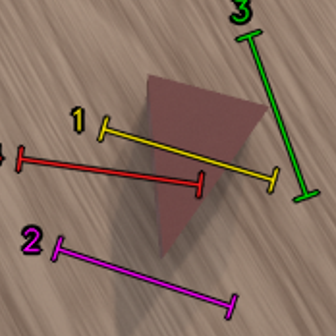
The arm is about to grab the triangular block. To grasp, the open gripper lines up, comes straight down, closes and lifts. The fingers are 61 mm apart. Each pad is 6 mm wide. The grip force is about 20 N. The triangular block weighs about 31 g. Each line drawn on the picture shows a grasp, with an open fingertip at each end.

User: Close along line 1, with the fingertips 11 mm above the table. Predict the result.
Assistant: It's held firmly, and lifts cleanly.
